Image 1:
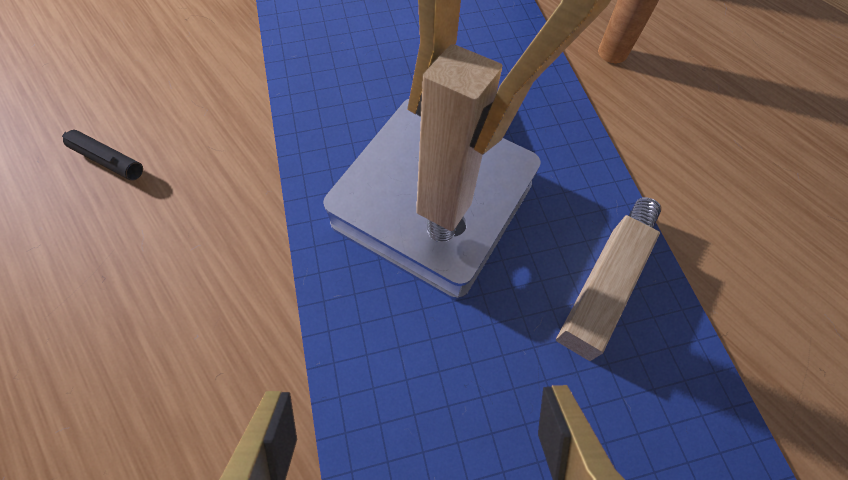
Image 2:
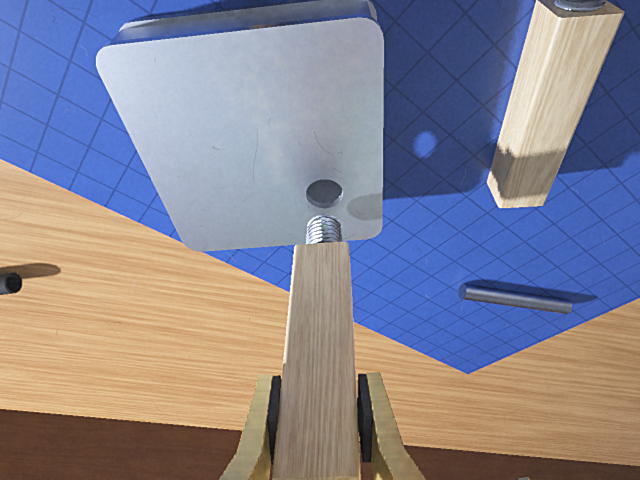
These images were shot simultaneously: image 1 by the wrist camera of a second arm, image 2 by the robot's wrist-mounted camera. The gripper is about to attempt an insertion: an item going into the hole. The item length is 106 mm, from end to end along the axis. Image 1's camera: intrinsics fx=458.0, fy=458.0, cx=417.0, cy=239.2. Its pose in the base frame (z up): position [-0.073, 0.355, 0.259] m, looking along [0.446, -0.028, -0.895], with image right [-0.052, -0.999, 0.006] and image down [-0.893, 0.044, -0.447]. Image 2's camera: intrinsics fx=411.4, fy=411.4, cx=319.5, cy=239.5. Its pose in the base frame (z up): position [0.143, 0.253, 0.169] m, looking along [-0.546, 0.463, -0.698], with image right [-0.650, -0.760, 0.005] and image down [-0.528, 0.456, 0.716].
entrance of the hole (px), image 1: (452, 223)
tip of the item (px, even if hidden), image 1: (441, 230)
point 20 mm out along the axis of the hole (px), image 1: (455, 206)
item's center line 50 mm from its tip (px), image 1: (449, 172)
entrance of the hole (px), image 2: (324, 194)
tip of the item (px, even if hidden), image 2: (324, 227)
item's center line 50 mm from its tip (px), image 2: (322, 316)
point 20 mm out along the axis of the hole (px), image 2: (325, 225)
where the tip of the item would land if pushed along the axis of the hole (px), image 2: (324, 213)
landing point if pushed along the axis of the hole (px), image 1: (440, 238)
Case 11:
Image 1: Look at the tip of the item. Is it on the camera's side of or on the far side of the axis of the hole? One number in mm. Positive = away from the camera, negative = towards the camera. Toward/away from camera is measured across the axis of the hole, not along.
-10.2
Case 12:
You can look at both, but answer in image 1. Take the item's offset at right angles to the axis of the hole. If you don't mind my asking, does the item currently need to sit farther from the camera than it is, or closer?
farther
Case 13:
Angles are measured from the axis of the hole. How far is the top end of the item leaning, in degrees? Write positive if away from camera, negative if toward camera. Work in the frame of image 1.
+4°
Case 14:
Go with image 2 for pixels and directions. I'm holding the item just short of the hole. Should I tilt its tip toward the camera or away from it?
Toward the camera.
